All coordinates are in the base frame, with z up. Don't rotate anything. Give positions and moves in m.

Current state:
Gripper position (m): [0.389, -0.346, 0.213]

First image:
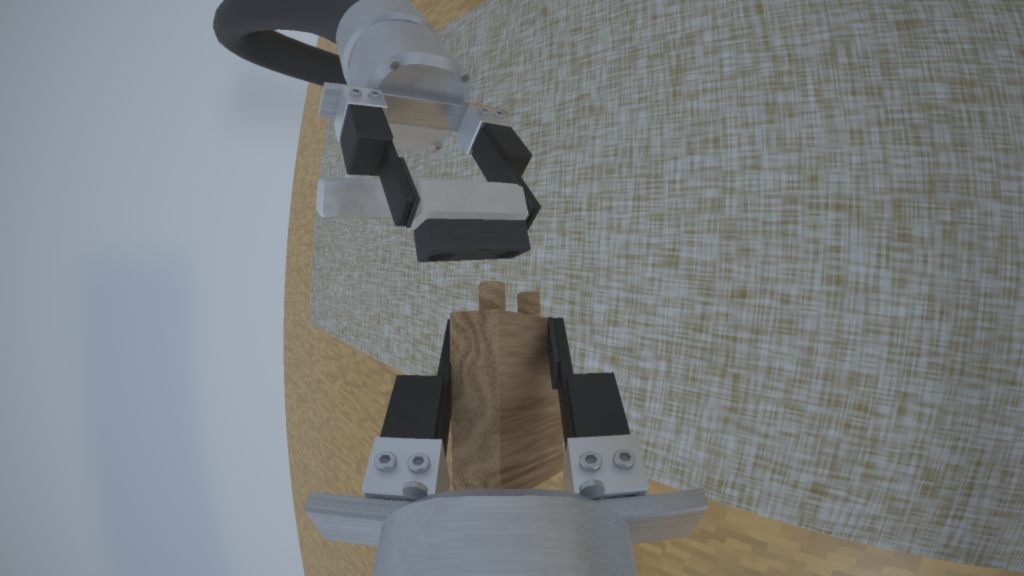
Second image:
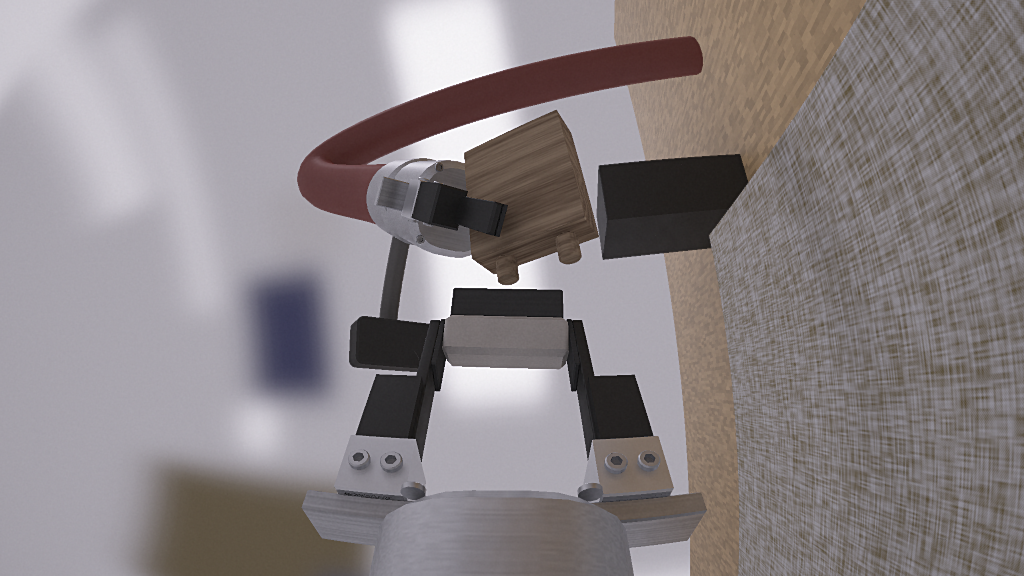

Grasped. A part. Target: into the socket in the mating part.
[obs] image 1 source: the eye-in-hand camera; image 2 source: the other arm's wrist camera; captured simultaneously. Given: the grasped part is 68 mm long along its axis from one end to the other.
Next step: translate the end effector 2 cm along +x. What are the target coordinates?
[0.409, -0.346, 0.213]
